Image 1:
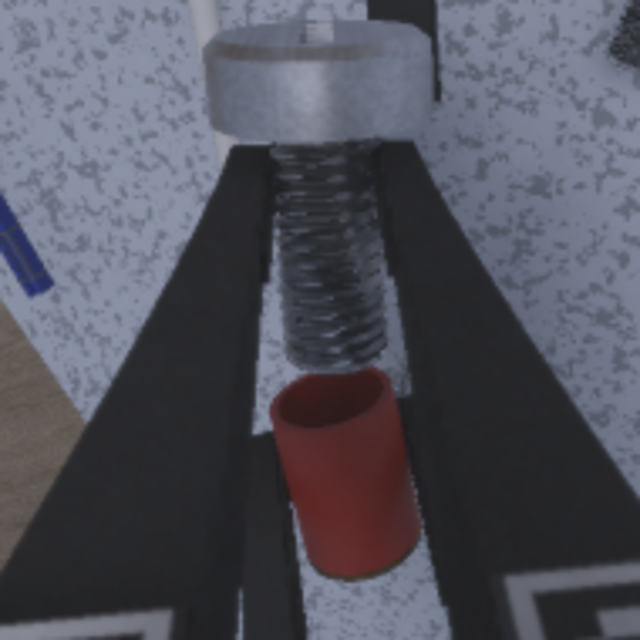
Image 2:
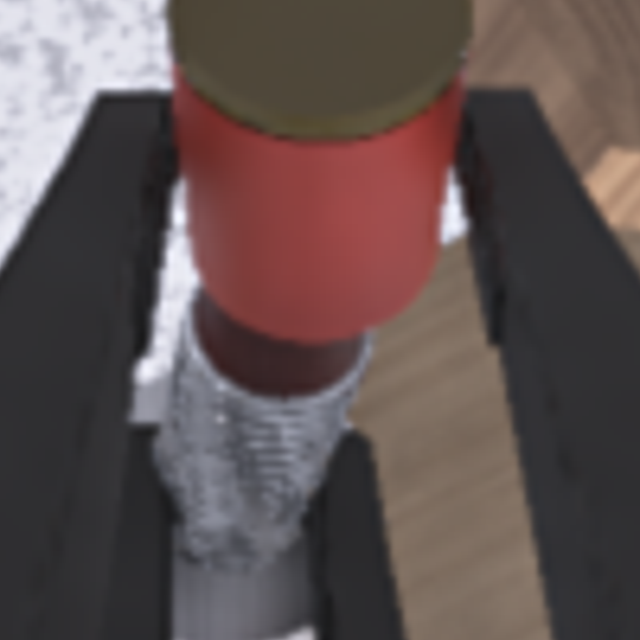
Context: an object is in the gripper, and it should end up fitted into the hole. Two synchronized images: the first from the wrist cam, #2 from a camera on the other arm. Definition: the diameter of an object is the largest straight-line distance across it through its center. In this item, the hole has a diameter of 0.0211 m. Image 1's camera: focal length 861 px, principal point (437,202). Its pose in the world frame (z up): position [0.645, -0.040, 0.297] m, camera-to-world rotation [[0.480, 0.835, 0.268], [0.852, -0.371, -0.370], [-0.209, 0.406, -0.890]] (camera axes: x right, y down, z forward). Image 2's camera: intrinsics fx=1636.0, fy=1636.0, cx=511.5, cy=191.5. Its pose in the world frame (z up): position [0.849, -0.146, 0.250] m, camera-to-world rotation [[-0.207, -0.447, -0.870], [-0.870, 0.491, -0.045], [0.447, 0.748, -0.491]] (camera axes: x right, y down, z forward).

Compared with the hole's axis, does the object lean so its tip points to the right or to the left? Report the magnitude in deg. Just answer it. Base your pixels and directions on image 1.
left, 8°
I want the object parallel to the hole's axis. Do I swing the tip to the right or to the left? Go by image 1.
right
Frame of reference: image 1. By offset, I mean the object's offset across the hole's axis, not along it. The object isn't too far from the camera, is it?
No, it isn't.
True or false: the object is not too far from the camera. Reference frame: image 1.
True
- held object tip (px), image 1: (336,351)
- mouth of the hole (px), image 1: (331,396)
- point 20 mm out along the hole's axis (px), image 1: (309,305)
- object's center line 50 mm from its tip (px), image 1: (321,89)
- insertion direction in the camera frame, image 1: [0.16, 0.93, 0.32]
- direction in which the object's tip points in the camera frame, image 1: [0.02, 0.95, 0.32]
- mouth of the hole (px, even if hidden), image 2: (315,229)
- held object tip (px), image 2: (281,321)
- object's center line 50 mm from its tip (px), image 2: (223,512)
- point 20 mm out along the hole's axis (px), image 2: (312,324)
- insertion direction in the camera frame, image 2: [0.11, -0.54, -0.84]
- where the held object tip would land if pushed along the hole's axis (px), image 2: (280,265)
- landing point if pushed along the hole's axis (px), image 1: (348,403)
